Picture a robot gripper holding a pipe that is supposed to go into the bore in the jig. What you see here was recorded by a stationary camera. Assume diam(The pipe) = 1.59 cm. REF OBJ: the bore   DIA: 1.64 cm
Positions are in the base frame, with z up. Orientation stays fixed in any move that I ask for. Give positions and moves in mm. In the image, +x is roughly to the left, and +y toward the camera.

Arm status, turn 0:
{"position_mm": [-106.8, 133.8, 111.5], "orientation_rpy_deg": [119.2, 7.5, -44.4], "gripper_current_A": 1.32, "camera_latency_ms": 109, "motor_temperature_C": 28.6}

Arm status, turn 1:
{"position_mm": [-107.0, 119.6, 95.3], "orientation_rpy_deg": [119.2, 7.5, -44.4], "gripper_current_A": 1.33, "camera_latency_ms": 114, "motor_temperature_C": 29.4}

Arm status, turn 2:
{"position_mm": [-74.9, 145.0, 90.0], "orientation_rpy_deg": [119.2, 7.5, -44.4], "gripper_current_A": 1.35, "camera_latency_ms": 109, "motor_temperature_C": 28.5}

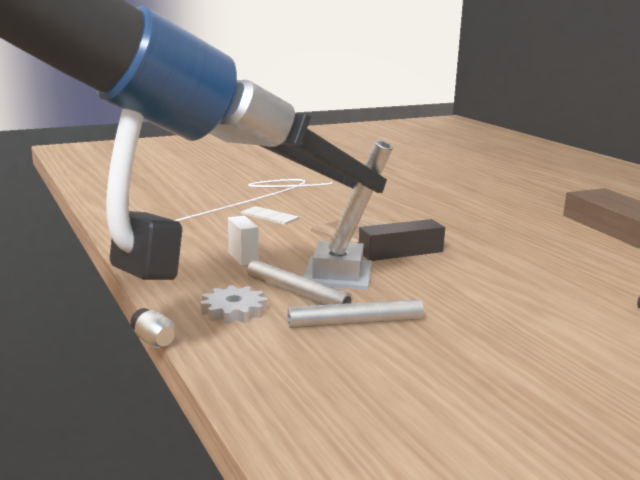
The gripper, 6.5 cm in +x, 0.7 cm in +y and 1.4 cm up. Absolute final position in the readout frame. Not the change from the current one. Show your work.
Now at [-74.9, 145.0, 90.0]
Move by [65.0, 7.0, 14.0]
x: -74.9 + 65.0 = -9.9
y: 145.0 + 7.0 = 152.0
z: 90.0 + 14.0 = 104.0
=> [-9.9, 152.0, 104.0]
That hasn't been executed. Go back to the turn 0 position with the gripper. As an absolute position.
[-106.8, 133.8, 111.5]
